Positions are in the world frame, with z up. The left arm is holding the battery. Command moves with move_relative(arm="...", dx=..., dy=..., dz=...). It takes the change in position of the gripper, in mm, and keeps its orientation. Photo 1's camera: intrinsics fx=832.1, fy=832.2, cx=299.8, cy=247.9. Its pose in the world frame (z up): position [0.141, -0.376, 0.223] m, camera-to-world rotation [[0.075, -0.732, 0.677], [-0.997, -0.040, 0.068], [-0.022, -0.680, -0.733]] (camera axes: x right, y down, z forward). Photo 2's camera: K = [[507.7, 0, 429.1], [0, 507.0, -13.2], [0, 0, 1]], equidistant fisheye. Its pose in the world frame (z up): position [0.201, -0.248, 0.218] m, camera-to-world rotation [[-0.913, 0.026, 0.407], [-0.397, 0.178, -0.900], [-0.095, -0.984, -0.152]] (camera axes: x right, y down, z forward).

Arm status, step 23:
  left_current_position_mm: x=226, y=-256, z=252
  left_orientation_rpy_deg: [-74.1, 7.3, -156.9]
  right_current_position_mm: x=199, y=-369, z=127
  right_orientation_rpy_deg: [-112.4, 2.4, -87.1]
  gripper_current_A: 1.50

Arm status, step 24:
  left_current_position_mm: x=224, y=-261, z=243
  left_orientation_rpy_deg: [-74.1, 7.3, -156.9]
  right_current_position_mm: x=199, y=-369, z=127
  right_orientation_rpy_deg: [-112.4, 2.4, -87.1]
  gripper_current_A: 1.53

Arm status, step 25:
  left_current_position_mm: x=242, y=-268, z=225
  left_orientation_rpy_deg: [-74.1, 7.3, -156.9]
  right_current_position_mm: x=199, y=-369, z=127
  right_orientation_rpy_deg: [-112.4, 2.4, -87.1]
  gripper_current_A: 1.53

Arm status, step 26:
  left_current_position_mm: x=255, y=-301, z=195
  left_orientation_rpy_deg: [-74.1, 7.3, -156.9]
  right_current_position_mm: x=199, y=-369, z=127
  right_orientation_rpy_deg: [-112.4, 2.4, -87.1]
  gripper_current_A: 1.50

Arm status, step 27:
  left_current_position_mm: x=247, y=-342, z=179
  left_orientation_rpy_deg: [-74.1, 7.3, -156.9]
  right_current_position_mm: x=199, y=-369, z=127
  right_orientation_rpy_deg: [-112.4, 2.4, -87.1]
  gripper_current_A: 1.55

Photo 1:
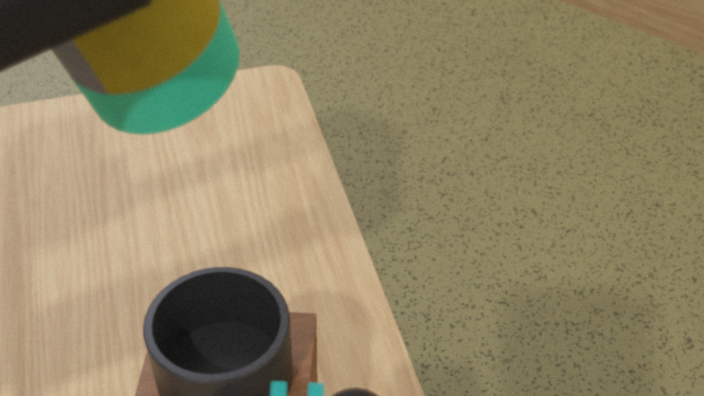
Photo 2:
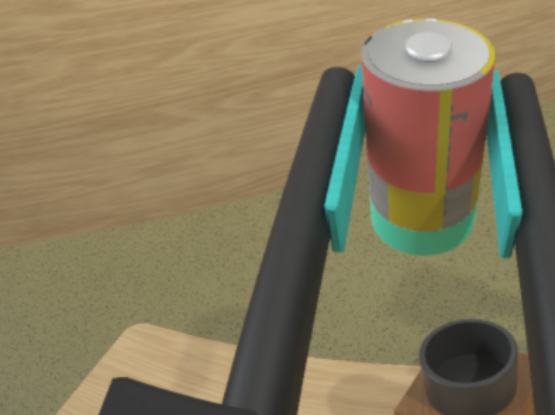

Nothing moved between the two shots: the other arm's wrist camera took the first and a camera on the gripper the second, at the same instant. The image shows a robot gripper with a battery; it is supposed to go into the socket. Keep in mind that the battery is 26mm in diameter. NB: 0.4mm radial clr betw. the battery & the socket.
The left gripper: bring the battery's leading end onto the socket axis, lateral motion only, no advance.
move_relative(arm="left", dx=-7, dy=-4, dz=0)

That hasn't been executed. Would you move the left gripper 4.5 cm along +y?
move_relative(arm="left", dx=0, dy=45, dz=0)

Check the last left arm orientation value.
[-74.1, 7.3, -156.9]
